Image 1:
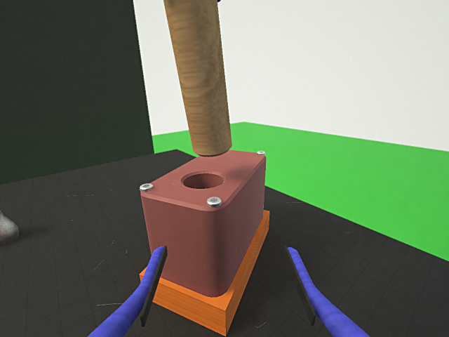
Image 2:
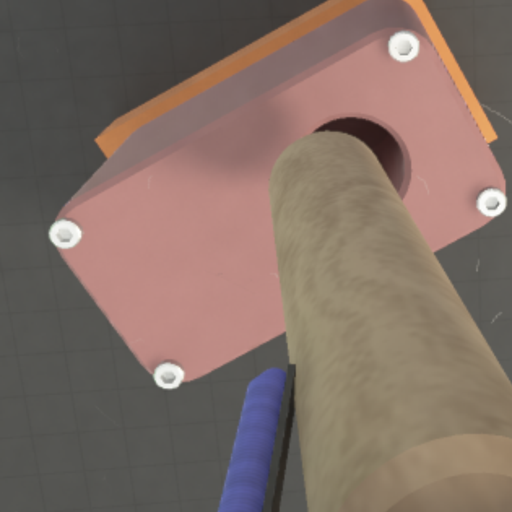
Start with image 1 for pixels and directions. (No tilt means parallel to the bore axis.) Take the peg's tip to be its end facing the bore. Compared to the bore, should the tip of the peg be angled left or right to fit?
Left.

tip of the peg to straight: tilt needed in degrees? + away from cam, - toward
-6°

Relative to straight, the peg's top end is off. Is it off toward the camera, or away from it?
toward

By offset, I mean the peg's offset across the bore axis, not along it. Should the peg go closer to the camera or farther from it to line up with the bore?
Farther

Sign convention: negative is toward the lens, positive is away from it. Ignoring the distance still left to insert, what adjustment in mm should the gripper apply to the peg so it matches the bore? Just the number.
0.9

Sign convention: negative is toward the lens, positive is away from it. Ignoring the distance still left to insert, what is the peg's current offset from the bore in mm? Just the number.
-0.9

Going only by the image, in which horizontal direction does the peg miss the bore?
Rightward
